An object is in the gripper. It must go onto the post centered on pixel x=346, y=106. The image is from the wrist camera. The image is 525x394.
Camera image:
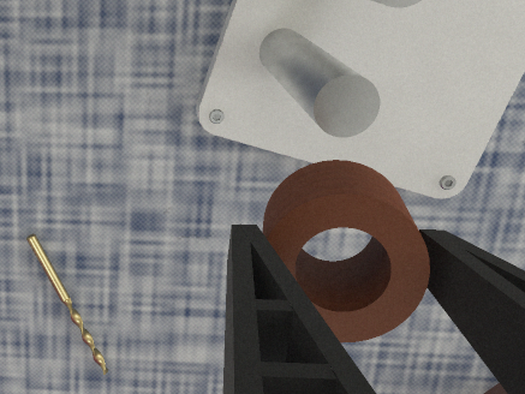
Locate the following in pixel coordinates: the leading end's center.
[333, 225]

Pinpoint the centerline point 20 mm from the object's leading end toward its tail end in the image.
[341, 266]

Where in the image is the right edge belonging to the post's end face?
[379, 107]

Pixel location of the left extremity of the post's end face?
[313, 105]

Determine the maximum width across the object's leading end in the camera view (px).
143 px

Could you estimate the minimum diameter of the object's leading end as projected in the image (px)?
127 px

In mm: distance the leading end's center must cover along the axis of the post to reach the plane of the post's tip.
28.1 mm

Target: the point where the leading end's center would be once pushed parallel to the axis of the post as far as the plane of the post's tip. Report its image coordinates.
[299, 174]

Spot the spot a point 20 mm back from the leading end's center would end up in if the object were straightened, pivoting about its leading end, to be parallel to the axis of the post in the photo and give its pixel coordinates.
[366, 275]

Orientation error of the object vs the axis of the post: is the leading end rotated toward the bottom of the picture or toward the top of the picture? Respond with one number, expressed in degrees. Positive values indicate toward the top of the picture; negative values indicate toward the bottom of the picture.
-3

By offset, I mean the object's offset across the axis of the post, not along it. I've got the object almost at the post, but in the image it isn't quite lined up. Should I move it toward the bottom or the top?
top

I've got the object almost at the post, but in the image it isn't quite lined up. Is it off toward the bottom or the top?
bottom

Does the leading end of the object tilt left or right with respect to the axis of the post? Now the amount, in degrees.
right, 10°

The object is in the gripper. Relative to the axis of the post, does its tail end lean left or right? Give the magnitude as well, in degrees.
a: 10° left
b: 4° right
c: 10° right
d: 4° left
a

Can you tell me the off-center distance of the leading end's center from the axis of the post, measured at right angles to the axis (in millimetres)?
15.6 mm
